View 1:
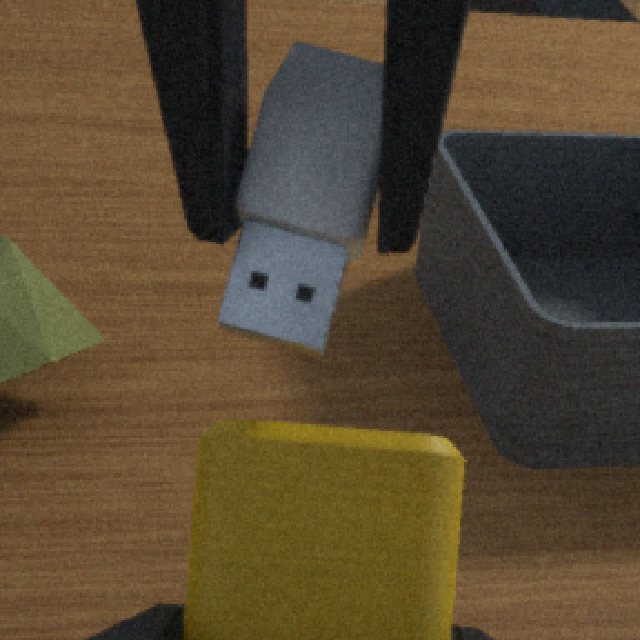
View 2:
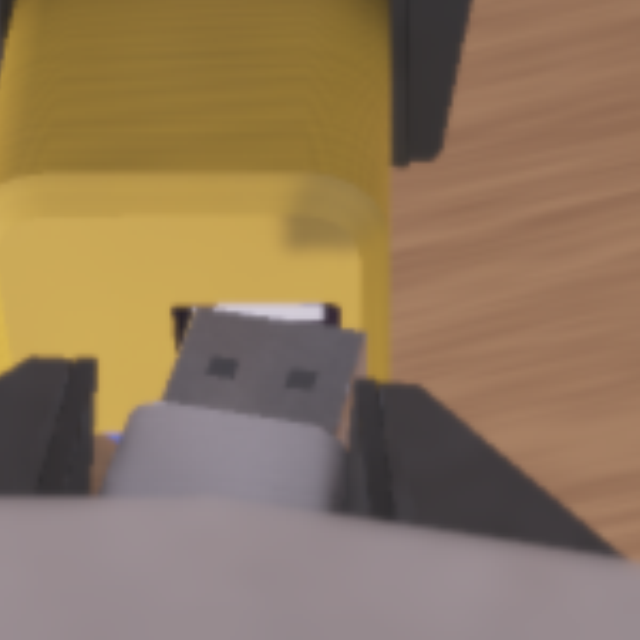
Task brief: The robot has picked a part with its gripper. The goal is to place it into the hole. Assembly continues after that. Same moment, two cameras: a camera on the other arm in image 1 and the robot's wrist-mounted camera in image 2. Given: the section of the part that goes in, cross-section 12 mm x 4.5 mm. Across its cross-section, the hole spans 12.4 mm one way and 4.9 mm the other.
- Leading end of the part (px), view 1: (270, 341)
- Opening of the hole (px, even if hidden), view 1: (287, 431)
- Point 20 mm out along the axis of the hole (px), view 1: (299, 262)
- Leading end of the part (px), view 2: (281, 340)
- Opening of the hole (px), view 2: (257, 329)
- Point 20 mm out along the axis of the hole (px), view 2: (244, 531)
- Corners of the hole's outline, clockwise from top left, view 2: (170, 304), (341, 303), (342, 353), (175, 353)
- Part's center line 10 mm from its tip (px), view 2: (247, 443)
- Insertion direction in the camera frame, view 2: [0.02, -0.68, 0.73]
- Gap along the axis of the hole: 9.3 mm
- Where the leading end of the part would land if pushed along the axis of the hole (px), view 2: (285, 251)
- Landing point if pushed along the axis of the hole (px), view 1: (264, 423)
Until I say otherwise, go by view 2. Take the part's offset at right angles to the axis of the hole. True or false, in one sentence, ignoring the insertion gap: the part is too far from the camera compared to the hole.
False, it is not too far from the camera.
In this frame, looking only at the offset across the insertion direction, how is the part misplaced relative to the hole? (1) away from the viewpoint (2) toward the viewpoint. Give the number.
2
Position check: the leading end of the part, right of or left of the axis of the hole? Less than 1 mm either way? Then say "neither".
Right
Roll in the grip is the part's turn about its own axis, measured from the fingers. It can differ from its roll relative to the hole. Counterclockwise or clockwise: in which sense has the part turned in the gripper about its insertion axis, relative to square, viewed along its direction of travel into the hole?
Counterclockwise
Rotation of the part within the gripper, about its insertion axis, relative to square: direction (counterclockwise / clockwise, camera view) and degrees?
counterclockwise, 4°
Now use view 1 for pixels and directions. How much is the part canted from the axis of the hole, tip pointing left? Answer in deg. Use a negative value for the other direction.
11
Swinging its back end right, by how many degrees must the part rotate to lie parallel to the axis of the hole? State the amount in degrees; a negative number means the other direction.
-11
